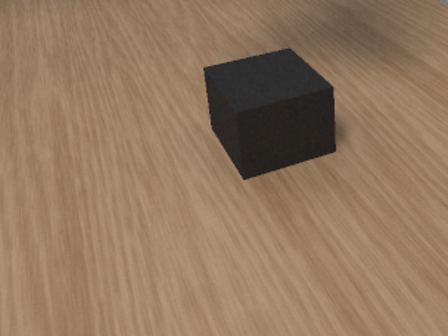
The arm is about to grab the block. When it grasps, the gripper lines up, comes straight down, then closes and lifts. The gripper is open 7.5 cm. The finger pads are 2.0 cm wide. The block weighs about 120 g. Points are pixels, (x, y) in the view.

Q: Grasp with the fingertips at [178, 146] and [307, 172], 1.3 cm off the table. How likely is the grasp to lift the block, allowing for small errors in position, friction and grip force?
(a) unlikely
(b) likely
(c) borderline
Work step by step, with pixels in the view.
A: Way in: clear.
The fingers overlap it by 2.8 cm from their tips.
They only catch its edge, so the first finger pushes it aside.
Answer: a
